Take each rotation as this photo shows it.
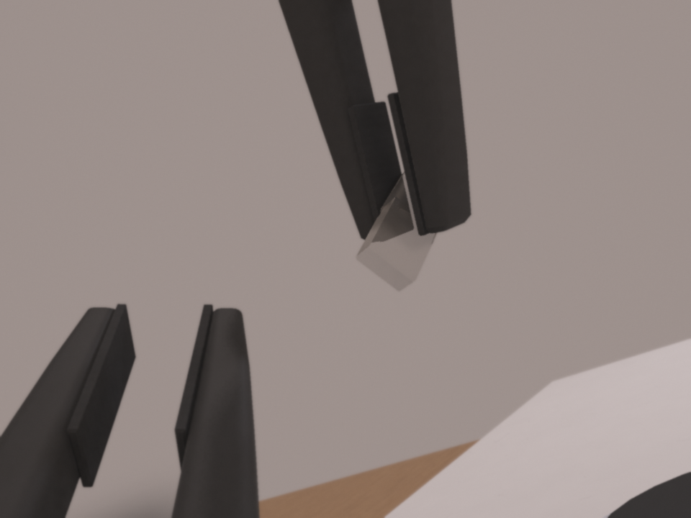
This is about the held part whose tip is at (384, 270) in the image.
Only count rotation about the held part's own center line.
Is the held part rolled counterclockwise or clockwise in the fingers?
Counterclockwise
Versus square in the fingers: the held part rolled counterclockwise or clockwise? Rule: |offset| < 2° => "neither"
Counterclockwise
